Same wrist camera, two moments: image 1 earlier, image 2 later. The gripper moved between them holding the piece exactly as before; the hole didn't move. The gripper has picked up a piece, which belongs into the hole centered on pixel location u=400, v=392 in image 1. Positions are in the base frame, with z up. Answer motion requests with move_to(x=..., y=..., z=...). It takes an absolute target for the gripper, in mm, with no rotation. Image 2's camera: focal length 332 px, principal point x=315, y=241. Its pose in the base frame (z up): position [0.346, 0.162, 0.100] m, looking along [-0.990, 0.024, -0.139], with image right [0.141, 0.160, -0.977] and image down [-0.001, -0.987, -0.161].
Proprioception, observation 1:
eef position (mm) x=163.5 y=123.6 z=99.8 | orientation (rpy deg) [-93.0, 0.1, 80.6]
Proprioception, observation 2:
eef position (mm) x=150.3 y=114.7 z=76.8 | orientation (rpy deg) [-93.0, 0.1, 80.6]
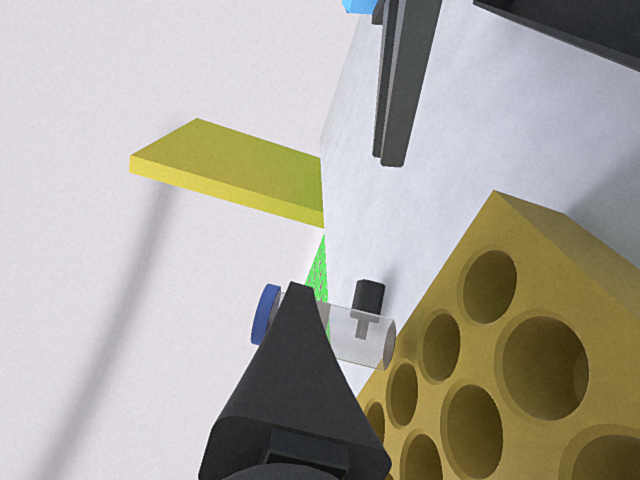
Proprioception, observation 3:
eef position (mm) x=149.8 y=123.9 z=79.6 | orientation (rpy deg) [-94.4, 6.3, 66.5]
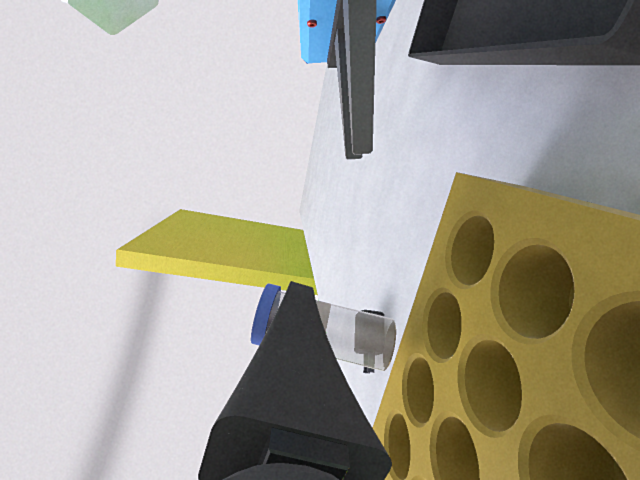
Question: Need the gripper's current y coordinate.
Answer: 123.9
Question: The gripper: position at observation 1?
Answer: x=163.5 y=123.6 z=99.8
